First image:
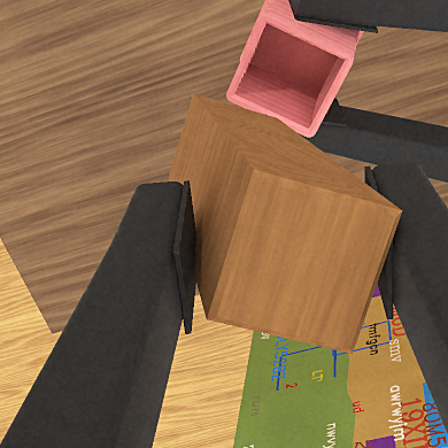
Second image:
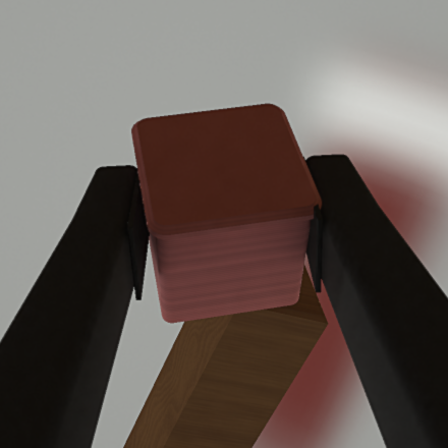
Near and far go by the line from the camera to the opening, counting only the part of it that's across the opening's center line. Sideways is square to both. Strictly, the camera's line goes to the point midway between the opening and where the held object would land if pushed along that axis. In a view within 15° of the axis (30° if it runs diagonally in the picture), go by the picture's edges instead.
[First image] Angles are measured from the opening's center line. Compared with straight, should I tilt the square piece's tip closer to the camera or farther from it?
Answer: Closer to the camera.
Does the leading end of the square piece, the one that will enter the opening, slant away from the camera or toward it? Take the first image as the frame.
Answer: away
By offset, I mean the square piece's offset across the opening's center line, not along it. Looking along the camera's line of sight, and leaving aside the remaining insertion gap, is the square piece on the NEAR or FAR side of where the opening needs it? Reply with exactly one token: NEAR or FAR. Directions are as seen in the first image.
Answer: FAR
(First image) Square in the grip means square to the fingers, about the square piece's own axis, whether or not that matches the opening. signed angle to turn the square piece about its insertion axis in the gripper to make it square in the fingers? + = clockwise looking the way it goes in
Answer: -22°
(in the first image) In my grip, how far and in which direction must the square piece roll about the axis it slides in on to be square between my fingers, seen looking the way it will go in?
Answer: 22° counterclockwise
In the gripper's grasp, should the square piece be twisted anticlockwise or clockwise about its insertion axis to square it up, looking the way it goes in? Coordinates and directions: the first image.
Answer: Anticlockwise
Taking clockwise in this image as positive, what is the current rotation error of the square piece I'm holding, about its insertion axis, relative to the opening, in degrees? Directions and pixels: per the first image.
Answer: -5°
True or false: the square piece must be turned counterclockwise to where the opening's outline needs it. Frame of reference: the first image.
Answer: False
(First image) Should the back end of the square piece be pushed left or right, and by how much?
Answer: Left, 12°
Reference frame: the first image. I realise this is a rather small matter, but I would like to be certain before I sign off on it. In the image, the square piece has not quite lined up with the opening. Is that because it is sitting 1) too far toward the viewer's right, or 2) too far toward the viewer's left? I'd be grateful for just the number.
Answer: 2
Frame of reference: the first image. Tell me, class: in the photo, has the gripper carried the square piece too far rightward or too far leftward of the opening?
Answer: It has carried it too far leftward.
